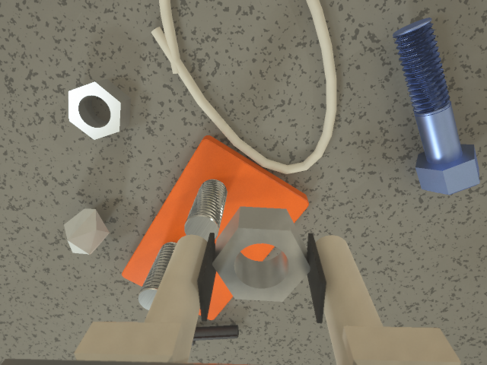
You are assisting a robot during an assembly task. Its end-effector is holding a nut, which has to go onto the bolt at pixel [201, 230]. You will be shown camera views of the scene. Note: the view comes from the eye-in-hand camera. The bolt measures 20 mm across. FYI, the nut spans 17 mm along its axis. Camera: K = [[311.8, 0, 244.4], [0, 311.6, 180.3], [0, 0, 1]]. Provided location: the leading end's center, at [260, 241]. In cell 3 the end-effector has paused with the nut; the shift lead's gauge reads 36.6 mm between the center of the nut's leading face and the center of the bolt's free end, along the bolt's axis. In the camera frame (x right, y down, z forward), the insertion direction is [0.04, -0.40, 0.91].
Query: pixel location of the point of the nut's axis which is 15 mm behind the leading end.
[261, 263]

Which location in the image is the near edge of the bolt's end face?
[203, 216]

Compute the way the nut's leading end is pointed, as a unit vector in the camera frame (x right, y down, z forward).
[0.03, -0.38, 0.93]

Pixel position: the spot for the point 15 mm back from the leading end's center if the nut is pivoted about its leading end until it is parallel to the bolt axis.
[260, 264]

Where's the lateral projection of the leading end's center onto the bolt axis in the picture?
[187, 274]

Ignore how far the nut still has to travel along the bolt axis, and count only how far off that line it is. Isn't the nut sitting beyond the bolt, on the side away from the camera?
No

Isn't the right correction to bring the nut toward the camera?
No

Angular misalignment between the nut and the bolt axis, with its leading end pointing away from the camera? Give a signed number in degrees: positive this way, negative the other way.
2

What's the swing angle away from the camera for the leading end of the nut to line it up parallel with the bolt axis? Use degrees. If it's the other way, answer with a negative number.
-2

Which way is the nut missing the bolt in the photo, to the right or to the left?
It's missing it to the right.

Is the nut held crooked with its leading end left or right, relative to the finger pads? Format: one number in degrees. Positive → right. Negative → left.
-1
